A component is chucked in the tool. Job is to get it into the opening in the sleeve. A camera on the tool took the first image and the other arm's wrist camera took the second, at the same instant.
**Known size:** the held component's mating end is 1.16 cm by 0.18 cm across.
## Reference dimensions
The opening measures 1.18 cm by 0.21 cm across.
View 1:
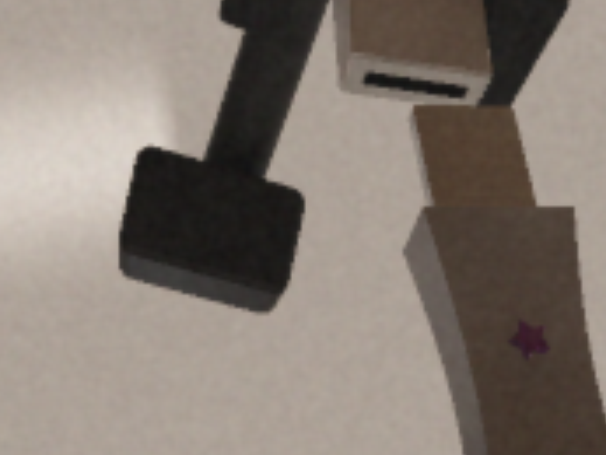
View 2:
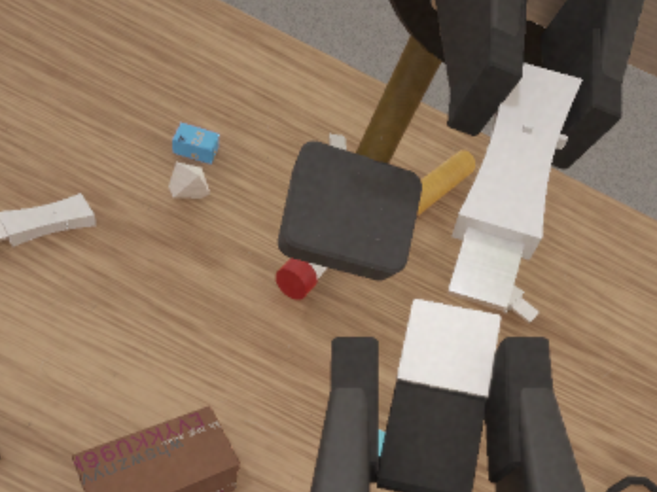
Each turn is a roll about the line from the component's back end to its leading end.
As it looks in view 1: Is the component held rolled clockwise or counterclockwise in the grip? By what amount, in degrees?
clockwise, 17°
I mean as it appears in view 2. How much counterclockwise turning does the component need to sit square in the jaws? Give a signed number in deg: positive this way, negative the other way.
-17
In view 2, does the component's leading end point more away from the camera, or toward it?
toward
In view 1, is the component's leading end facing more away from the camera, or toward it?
away
